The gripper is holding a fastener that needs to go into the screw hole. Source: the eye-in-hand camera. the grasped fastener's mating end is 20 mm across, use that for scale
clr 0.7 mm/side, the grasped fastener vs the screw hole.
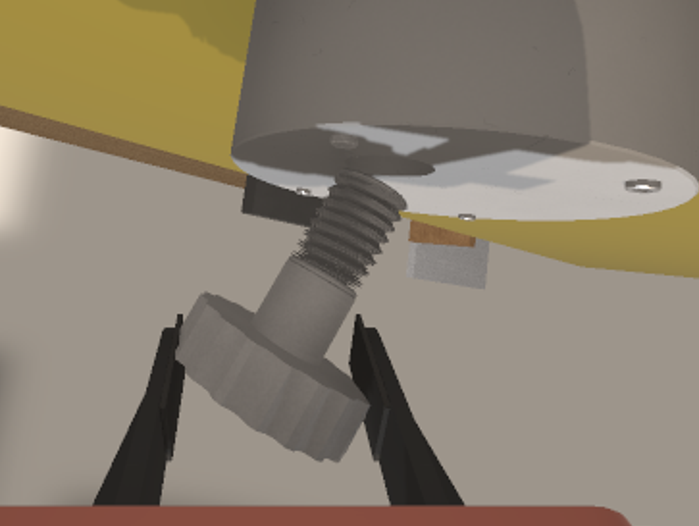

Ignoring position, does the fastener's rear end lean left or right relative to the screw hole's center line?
Left

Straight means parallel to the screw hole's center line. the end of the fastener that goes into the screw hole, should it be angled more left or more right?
left

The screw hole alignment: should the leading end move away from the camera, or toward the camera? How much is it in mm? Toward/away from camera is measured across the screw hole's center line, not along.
3.6 mm toward

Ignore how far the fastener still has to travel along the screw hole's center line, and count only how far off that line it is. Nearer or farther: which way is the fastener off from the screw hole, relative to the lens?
Farther
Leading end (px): (372, 187)
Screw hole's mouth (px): (388, 166)
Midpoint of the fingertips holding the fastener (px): (268, 339)
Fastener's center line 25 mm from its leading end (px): (324, 272)
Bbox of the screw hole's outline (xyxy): [345, 155, 435, 176]
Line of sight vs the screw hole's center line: 77°
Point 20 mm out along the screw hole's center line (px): (378, 246)
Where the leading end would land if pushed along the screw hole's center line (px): (375, 168)
